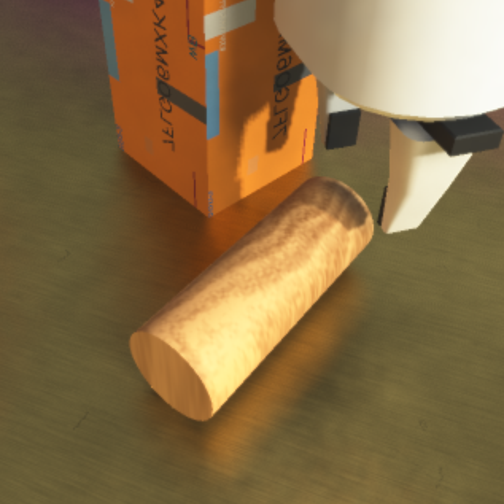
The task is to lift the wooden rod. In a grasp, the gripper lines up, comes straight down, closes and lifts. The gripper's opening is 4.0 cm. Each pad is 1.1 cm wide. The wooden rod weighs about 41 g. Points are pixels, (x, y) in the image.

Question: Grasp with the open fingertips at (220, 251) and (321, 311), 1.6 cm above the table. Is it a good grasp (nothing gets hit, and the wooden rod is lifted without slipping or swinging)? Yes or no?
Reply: Yes
